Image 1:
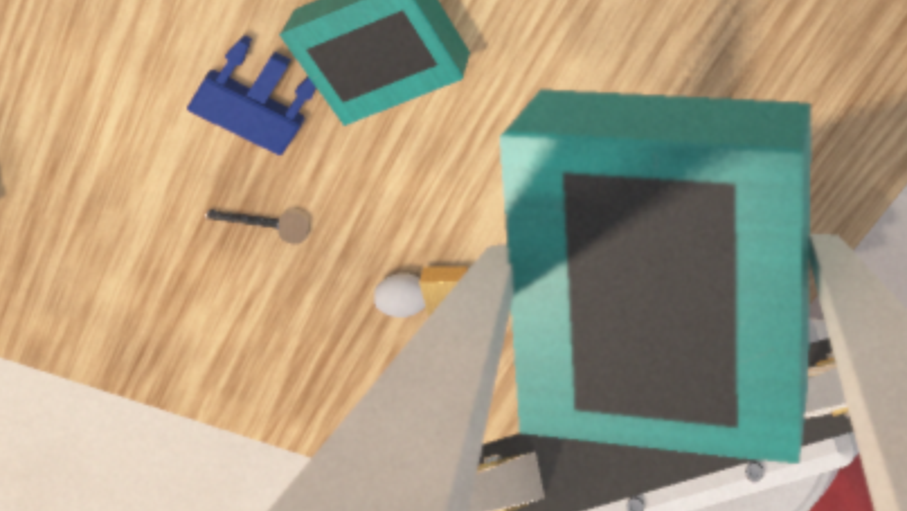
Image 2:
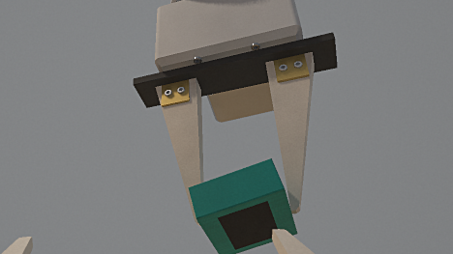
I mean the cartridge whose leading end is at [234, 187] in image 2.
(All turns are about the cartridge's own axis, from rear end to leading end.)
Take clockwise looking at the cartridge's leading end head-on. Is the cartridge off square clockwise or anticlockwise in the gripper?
Anticlockwise

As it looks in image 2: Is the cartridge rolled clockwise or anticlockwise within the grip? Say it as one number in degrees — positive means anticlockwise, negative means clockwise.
+12

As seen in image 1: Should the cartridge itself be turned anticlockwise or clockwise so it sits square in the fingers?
Anticlockwise

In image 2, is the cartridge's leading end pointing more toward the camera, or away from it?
Toward
